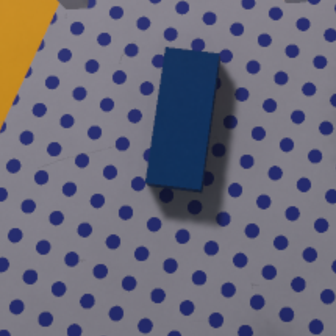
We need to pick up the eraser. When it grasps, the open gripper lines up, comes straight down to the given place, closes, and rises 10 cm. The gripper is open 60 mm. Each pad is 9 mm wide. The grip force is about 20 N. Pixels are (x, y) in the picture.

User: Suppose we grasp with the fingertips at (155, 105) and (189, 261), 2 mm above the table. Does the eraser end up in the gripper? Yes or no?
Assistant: No
